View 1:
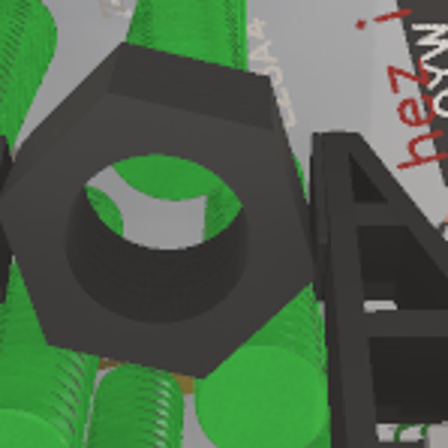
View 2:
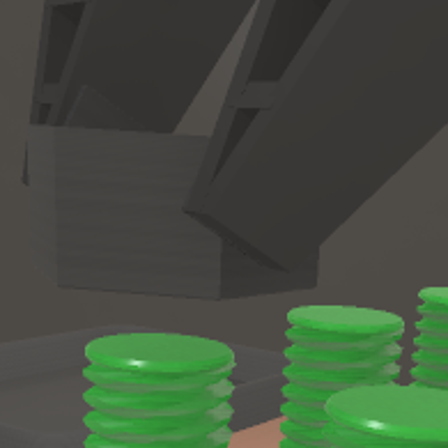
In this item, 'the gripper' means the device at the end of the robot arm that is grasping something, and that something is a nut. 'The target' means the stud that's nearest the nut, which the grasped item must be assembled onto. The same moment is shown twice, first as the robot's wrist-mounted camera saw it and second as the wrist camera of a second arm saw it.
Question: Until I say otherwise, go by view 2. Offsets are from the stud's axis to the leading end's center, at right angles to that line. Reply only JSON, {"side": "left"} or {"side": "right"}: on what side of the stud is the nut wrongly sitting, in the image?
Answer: {"side": "right"}
